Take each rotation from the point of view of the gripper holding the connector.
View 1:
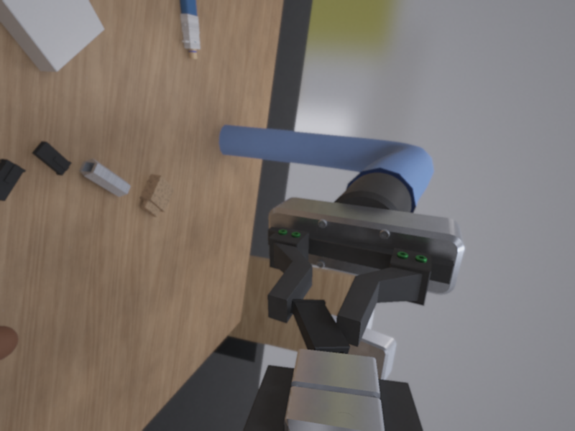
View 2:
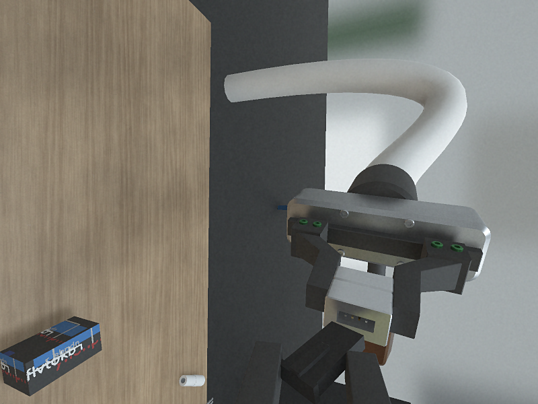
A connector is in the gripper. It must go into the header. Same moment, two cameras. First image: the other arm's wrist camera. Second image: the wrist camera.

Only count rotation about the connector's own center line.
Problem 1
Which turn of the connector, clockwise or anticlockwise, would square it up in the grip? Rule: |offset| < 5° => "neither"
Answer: Clockwise
